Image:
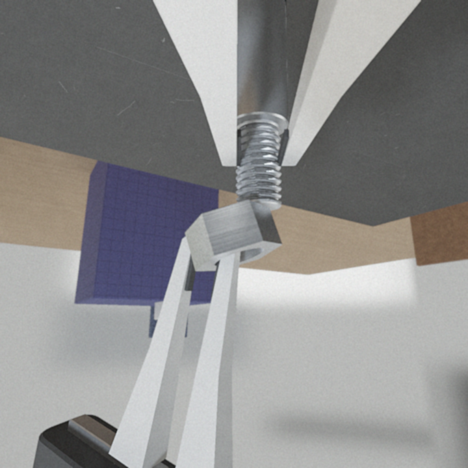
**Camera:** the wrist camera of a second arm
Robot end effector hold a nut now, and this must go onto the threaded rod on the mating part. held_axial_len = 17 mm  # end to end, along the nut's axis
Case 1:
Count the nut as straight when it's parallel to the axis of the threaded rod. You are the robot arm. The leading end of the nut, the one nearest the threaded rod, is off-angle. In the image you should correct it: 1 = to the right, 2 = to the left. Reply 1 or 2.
1
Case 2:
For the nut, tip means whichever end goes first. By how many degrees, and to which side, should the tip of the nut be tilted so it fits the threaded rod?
17.2° to the right
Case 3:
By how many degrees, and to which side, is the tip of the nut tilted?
17.2° to the left
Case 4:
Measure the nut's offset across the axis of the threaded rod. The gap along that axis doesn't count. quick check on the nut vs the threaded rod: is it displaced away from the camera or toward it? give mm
toward the camera, 3.7 mm
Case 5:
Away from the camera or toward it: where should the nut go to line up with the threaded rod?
Away from it
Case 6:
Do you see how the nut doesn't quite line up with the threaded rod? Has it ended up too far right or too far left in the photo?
It's ended up too far left.
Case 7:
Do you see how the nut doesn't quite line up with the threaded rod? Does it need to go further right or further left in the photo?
It needs to go further right.
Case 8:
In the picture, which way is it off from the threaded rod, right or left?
left
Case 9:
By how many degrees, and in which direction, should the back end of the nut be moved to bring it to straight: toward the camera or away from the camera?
8.2°, away from the camera
